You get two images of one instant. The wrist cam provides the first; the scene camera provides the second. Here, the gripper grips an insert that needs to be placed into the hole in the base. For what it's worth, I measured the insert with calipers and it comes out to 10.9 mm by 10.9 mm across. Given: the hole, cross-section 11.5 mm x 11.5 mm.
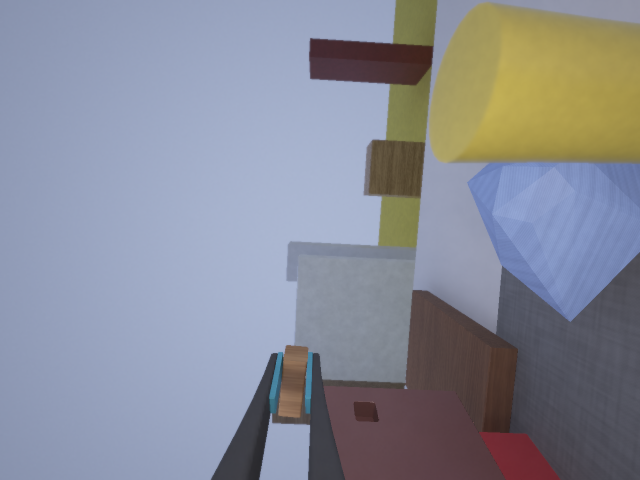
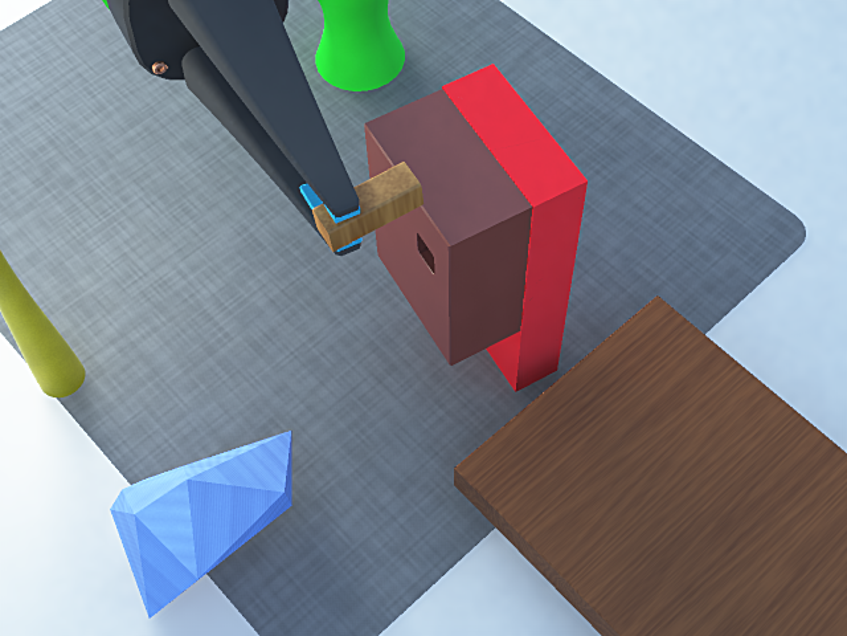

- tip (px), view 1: (290, 407)
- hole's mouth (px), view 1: (365, 411)
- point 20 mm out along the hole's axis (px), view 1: (370, 378)
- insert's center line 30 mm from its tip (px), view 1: (296, 356)
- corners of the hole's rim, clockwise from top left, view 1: (353, 401), (375, 402), (379, 421), (355, 420)
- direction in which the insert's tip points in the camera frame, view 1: [-0.11, 0.96, 0.27]
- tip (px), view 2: (413, 183)
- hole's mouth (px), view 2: (425, 254)
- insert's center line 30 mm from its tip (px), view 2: (327, 228)
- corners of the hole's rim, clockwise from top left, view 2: (416, 231), (433, 256), (434, 275), (417, 251)
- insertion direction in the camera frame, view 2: [0.87, -0.43, 0.23]
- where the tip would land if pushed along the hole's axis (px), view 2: (420, 180)
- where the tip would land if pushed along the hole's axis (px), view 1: (290, 410)
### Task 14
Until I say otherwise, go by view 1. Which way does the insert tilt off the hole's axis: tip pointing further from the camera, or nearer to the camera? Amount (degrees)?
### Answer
nearer, 1.3 degrees
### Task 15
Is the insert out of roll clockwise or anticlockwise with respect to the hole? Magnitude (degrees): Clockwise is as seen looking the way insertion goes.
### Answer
clockwise, 0.1 degrees
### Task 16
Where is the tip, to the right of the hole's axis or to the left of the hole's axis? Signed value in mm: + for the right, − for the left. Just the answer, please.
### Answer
-37.7
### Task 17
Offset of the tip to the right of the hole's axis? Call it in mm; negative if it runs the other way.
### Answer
-37.7
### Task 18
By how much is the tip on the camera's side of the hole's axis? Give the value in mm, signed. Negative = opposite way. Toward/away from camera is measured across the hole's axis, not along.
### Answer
5.4
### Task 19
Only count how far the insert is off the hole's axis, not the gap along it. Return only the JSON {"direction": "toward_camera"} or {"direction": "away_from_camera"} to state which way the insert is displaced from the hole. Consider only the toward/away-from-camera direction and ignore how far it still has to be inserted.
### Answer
{"direction": "toward_camera"}
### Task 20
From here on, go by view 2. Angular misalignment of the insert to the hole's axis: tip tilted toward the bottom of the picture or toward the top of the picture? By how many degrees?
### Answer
up, 2.7 degrees
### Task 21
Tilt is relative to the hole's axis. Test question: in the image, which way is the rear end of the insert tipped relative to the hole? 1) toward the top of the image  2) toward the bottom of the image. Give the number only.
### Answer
2
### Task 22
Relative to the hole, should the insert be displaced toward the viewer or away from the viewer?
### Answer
Away from the viewer
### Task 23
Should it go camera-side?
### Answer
No.
